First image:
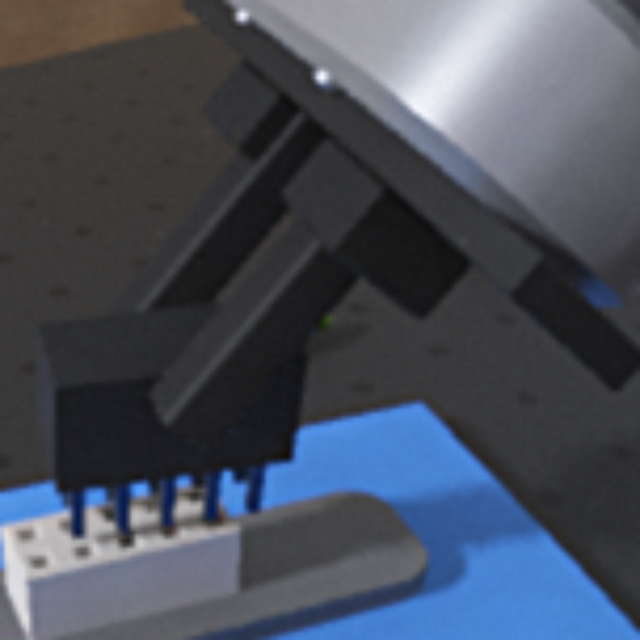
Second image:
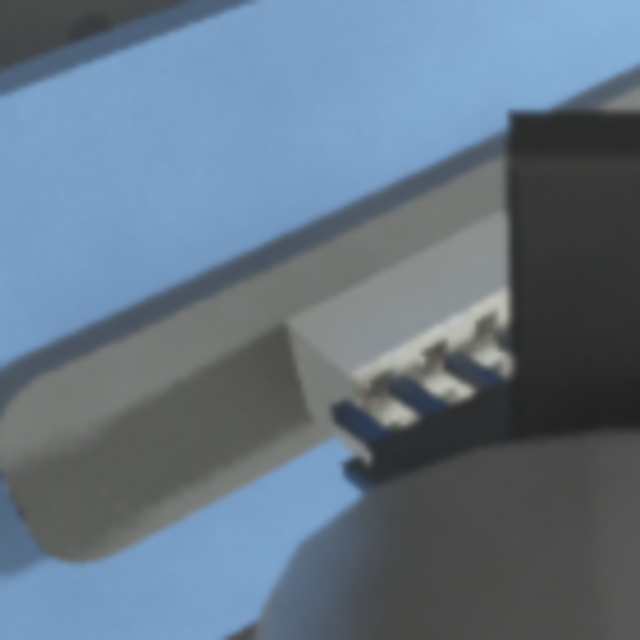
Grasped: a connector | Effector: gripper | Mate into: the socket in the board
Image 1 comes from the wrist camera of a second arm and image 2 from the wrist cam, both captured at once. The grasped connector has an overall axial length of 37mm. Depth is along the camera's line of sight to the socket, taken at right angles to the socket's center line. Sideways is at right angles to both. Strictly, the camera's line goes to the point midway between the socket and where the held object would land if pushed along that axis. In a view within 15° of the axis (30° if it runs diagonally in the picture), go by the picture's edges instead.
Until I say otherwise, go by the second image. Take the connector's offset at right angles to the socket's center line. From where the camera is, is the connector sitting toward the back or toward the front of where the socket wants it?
front
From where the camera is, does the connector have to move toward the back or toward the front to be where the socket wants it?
back
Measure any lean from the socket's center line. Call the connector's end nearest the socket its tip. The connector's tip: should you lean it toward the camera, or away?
toward
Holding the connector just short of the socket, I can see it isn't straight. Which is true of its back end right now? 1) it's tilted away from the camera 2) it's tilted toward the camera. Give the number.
2
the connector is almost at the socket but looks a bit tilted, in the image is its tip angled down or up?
its tip is angled down.
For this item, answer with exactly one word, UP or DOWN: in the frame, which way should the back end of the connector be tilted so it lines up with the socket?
DOWN
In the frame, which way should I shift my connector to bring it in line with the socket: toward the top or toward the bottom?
top
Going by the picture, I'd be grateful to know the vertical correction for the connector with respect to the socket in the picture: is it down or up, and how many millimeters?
Up, 6 mm
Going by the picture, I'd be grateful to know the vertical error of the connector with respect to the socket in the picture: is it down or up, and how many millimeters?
Down, 6 mm
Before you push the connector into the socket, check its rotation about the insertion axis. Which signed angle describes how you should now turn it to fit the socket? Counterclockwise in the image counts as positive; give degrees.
+6°
